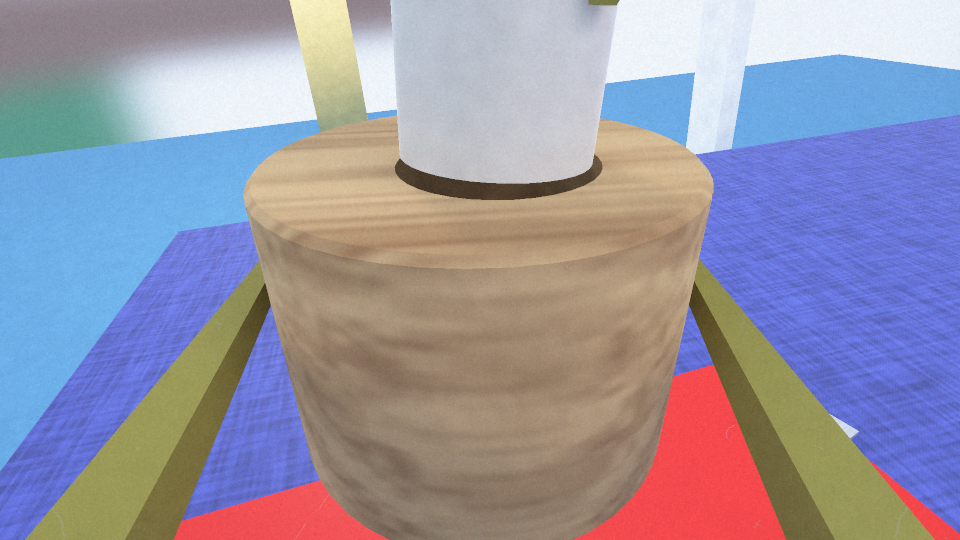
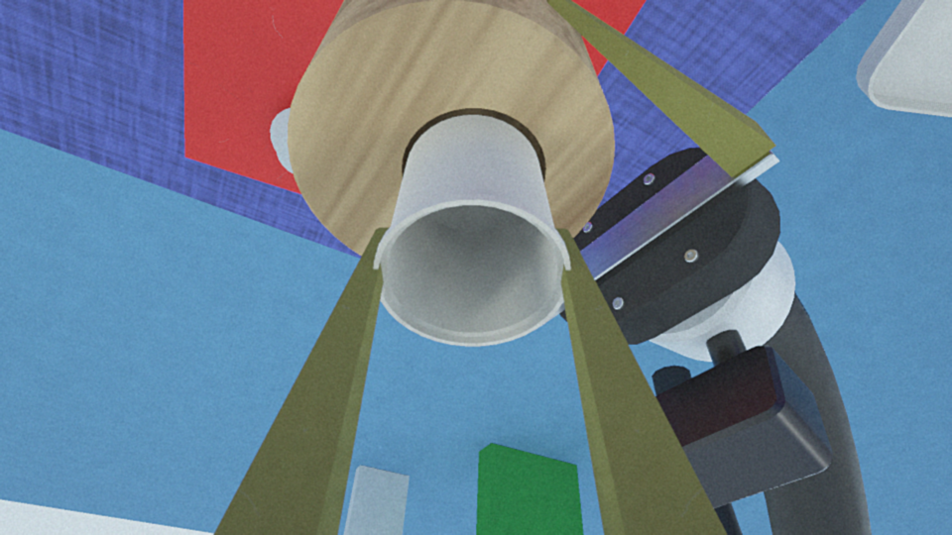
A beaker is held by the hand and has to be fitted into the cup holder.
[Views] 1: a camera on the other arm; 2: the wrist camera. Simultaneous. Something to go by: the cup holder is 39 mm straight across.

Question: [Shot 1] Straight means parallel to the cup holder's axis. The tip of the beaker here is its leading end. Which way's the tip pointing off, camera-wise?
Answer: Toward the camera.

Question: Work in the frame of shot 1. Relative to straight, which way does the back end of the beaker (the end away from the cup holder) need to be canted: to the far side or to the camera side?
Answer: Camera side

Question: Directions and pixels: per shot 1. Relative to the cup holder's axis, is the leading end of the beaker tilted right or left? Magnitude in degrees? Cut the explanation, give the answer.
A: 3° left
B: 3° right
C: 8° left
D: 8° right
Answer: A

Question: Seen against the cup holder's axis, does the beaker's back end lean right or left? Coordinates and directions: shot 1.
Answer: Right

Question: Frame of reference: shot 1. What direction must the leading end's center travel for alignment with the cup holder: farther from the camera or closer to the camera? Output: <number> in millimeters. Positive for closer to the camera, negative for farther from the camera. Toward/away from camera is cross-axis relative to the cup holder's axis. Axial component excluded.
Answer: 0.0
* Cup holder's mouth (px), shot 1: (497, 162)
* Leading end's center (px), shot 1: (495, 155)
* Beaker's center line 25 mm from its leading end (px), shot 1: (503, 6)
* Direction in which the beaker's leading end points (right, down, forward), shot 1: [-0.04, 0.89, 0.45]
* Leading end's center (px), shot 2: (472, 178)
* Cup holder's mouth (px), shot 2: (473, 174)
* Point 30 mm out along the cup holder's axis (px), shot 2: (473, 250)
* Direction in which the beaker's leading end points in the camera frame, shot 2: [0.00, -0.66, 0.75]
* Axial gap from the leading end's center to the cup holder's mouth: 1.4 mm
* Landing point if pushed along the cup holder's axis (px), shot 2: (472, 175)
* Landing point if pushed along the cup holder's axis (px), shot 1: (495, 162)
